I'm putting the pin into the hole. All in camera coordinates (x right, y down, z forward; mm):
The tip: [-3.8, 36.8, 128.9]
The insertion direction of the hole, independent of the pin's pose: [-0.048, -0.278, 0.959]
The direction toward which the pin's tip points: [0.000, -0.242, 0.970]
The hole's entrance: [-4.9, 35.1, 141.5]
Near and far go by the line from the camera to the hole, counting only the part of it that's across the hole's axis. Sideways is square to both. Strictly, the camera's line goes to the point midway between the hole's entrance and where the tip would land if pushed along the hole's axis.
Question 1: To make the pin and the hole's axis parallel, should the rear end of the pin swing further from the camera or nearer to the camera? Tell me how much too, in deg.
2° further
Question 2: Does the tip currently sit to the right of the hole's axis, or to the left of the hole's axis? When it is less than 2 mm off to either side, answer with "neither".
neither
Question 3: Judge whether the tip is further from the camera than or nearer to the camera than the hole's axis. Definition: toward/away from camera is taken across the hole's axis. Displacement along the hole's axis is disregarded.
nearer
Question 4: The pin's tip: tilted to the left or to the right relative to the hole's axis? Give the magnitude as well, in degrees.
3° right
